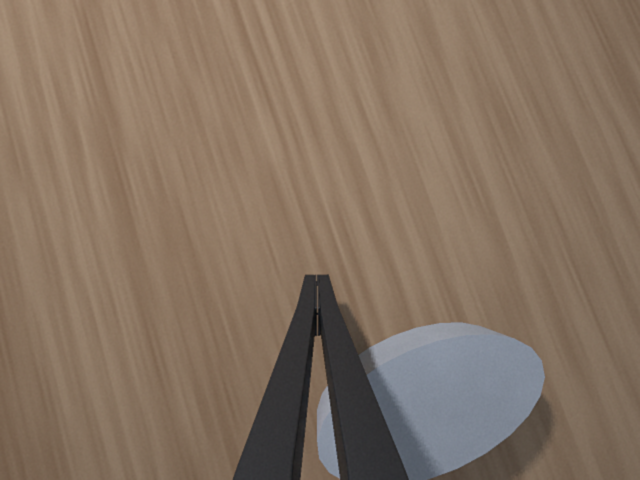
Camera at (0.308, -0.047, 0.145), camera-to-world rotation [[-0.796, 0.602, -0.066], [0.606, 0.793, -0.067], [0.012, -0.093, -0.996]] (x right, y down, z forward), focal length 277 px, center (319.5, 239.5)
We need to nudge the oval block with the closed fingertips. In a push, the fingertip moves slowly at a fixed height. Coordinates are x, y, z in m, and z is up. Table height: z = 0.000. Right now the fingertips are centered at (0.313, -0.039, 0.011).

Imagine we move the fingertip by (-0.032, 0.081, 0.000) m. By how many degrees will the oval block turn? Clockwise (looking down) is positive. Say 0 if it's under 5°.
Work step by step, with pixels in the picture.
The push goes from (317, 286) to (476, 384).
In the picture, it goes mostly right.
The center of mass is at (421, 394).
The push's line passes above the center of mass.
Pushing right, above the center of mass, turns it clockwise.
Answer: 38

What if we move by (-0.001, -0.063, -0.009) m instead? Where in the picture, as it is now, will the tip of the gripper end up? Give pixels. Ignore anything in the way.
(244, 187)

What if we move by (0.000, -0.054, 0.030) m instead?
(231, 178)
